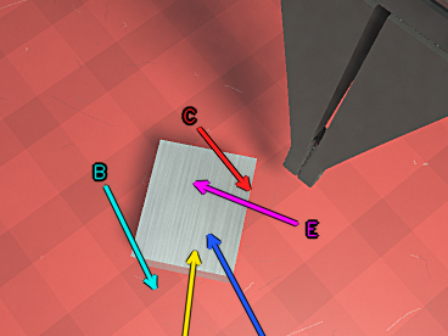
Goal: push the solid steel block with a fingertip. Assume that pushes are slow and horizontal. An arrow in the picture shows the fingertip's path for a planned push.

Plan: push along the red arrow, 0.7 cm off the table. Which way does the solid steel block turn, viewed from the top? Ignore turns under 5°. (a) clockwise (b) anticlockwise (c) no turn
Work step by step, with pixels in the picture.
The push goes from [199, 128] to [248, 188].
In the picture, it goes mostly down.
The center of mass is at [197, 215].
The push's line passes right of the center of mass.
Pushing down, right of the center of mass, turns it clockwise.
Answer: a
